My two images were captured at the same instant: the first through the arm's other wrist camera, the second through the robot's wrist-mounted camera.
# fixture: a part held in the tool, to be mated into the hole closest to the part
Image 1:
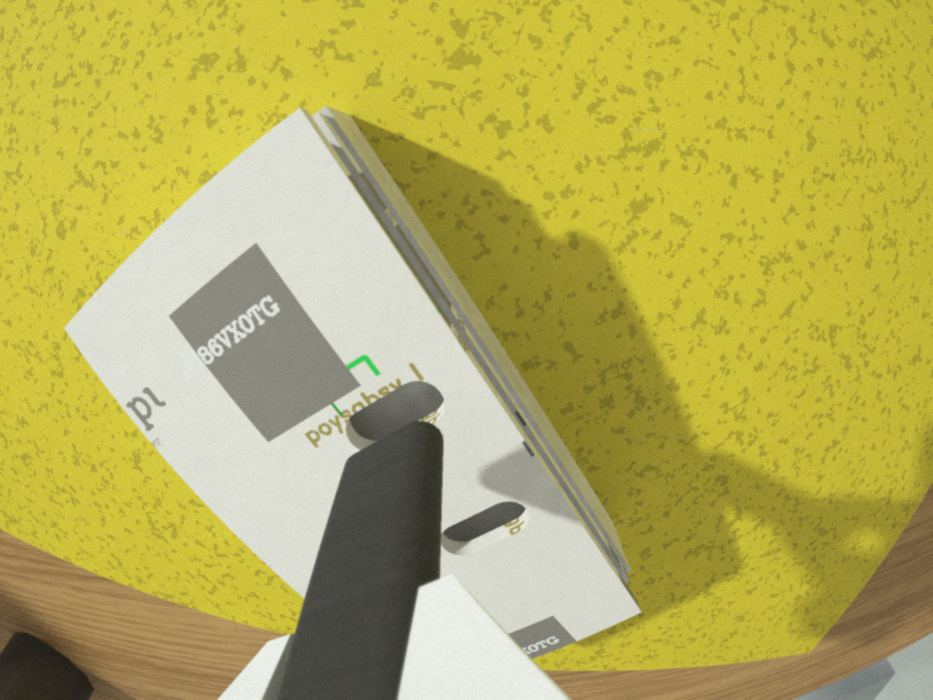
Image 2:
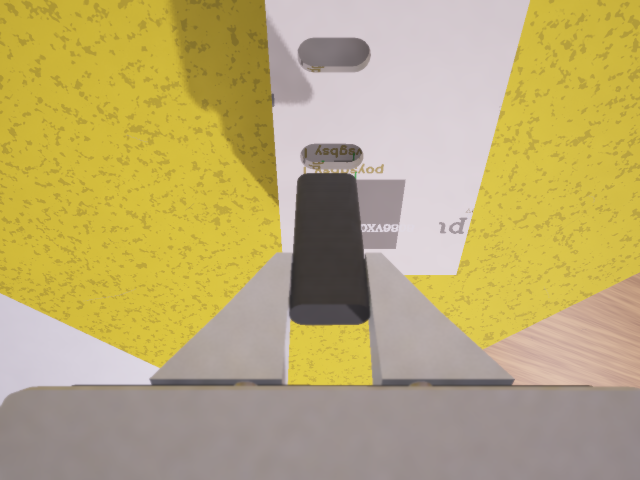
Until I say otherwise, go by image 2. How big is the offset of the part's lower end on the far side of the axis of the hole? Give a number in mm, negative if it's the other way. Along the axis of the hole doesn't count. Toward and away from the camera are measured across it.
0.3
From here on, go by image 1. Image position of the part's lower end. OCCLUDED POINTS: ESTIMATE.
(392, 455)
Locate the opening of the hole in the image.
(394, 418)
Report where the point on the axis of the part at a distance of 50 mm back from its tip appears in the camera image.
(353, 693)
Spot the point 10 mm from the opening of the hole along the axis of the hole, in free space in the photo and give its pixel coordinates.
(389, 443)
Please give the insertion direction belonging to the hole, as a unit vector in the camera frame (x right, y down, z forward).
[-0.02, -0.37, 0.93]
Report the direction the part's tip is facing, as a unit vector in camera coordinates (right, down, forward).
[-0.02, -0.37, 0.93]
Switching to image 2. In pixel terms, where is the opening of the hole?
(331, 156)
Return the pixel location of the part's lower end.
(326, 182)
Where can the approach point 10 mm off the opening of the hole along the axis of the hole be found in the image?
(332, 171)
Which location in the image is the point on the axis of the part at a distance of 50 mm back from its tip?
(329, 286)
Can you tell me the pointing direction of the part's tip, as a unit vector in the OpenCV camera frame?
[0.00, -0.66, 0.75]
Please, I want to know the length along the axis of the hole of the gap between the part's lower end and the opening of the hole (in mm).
16.8 mm
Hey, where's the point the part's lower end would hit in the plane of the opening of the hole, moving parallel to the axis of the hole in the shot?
(326, 157)
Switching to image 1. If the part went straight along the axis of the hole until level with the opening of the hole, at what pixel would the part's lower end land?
(400, 412)
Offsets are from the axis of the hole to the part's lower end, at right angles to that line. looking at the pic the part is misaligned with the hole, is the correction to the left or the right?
to the left
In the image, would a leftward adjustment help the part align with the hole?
Yes
